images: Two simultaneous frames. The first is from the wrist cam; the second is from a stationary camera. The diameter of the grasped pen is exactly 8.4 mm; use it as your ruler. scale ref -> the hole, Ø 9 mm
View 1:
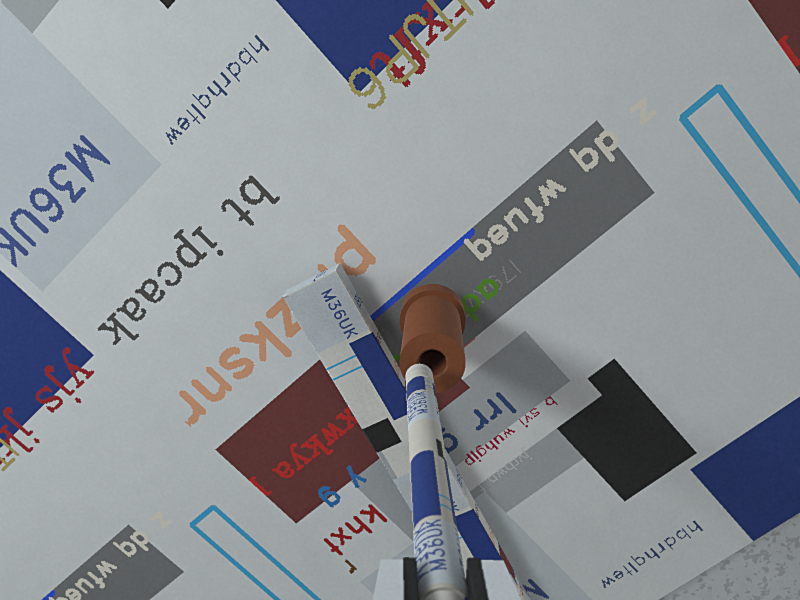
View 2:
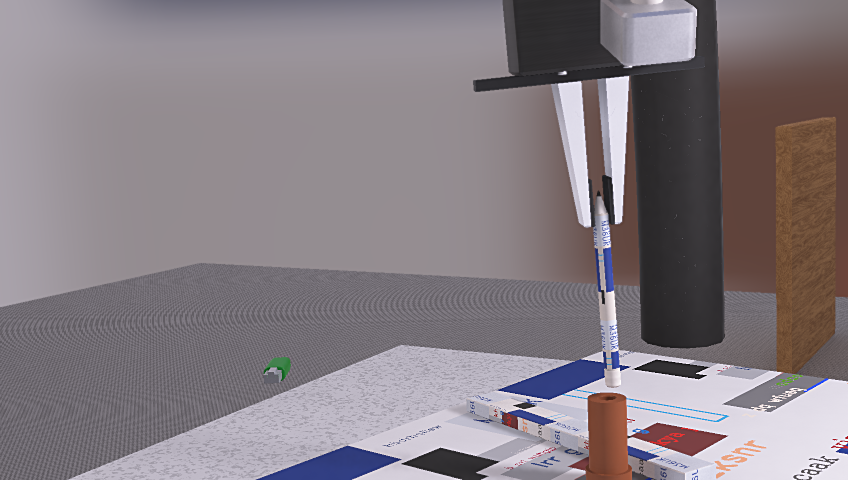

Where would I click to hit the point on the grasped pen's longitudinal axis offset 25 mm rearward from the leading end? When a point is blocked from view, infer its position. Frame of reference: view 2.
(609, 341)
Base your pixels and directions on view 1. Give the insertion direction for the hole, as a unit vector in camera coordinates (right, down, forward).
[0.05, -0.30, 0.95]
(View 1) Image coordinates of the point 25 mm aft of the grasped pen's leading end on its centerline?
(422, 411)
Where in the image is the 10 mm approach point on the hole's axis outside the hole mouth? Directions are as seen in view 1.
(432, 376)
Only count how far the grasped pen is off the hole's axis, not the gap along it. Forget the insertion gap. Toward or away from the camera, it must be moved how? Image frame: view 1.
Toward the camera
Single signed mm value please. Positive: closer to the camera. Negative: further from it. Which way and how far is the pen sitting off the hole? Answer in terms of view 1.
-1.6
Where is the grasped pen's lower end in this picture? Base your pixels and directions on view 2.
(613, 385)
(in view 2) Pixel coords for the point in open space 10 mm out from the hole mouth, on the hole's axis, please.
(606, 379)
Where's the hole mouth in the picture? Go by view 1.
(432, 363)
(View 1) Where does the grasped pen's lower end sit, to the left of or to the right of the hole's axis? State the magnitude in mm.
4.1 mm left
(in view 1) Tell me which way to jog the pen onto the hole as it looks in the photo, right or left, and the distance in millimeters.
Right, 4.1 millimeters
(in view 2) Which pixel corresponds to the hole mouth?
(606, 397)
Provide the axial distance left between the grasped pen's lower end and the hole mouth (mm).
5.8
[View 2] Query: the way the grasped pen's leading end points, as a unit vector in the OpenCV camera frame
[0.10, 0.98, 0.17]
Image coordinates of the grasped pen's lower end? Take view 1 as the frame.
(419, 375)
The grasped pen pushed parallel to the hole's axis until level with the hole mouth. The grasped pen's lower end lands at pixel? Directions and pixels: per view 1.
(419, 367)
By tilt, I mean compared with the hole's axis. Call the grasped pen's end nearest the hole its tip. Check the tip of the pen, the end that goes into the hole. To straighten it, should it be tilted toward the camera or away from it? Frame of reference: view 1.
Toward the camera
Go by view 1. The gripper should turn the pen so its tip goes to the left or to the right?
So the tip goes to the right.
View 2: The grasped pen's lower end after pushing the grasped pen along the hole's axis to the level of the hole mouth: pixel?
(613, 396)
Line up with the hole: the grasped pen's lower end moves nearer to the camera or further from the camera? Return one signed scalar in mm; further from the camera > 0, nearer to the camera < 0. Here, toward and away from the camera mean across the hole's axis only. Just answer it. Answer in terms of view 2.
-2.5
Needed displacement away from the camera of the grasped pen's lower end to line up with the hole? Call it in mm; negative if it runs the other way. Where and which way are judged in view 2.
-2.5
